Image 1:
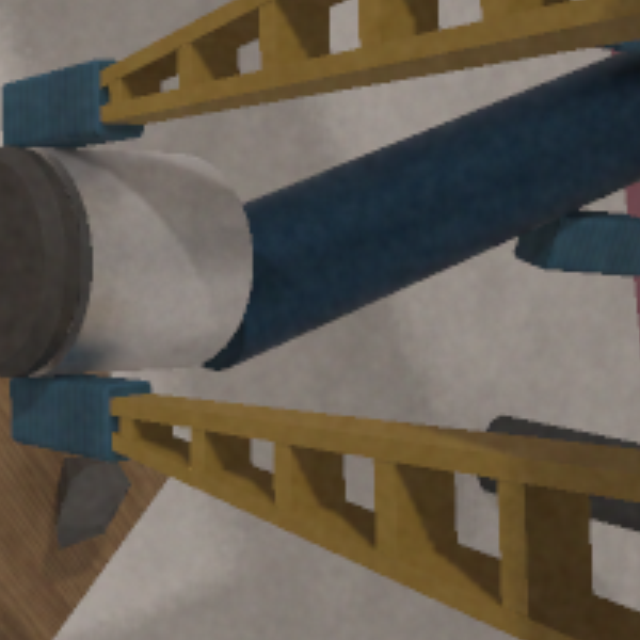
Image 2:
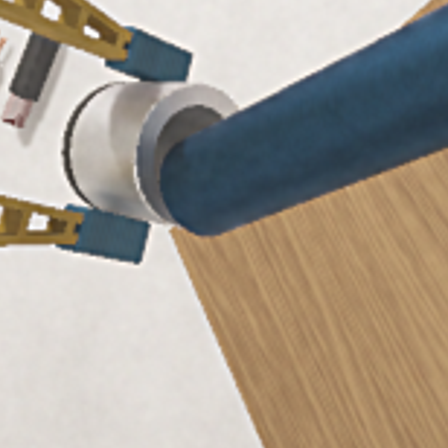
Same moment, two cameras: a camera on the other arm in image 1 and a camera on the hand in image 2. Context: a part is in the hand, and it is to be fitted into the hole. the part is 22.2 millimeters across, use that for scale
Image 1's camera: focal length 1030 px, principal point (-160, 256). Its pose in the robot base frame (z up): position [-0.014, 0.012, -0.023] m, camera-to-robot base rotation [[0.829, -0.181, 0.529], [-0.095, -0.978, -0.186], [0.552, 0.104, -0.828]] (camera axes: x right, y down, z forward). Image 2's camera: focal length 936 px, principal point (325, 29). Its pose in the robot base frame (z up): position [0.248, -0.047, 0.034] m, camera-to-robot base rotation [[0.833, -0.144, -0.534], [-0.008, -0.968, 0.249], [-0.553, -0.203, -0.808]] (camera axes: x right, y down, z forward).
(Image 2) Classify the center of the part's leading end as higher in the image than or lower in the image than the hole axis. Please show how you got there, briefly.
Leading end at (202, 186), hole at (196, 155)
Gap along the axis ≈ 3.9 mm
Pushed straight in, it lands at (192, 184)
Its miss has a component of 29.4 px down in the image
Scale that way ≈ 4.58 px/mm
Offset = 29.4 / 4.58 = 6.4 mm
Answer: Lower
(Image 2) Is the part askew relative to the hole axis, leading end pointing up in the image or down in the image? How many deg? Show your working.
Leading end at (202, 186)
50 mm back along its center line: (360, 115)
If it were straight, that would be at (371, 212)
The difference has a component of 94.0 px up in the image
At about 5.56 px/mm, that's 94.0 / 5.56 = 16.9 mm
Its rear end leans asin(16.9 / 50) = 20° that way, so its leading end points down in the image
Answer: 20° down
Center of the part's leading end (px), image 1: (192, 302)
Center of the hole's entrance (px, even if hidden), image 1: (174, 261)
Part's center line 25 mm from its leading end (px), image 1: (319, 248)
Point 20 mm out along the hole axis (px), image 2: (254, 162)
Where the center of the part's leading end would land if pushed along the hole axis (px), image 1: (171, 303)
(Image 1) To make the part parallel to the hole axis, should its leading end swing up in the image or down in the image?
Up
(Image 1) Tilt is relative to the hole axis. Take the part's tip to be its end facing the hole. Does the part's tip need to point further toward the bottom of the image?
No
